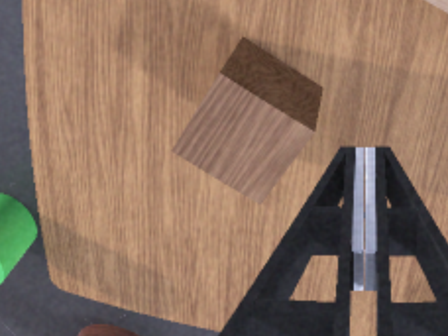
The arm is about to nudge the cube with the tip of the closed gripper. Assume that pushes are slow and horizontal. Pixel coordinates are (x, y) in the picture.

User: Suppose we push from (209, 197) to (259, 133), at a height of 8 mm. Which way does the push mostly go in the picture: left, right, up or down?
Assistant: up

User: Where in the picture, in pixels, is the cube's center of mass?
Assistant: (250, 118)

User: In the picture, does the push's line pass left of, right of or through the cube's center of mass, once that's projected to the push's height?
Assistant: Right of it

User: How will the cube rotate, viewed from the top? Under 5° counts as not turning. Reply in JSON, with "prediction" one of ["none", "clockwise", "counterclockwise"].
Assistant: {"prediction": "counterclockwise"}
